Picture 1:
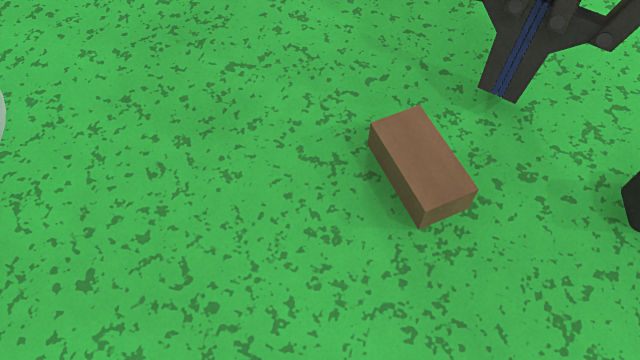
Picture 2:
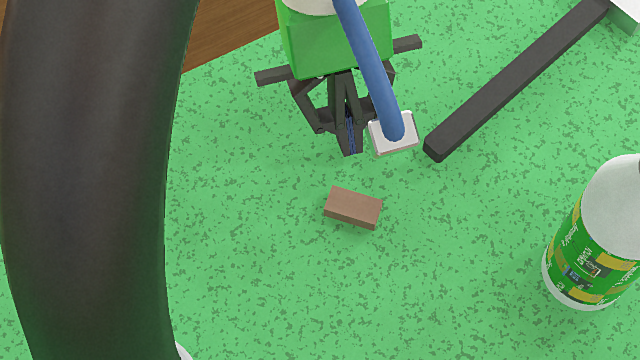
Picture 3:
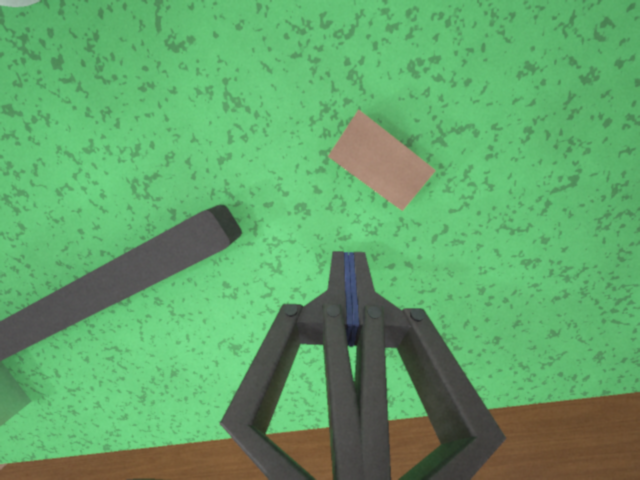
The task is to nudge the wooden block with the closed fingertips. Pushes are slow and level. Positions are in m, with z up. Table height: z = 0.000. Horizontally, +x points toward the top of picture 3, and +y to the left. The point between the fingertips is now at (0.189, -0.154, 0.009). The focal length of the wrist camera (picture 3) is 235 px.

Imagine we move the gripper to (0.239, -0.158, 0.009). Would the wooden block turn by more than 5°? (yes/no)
yes
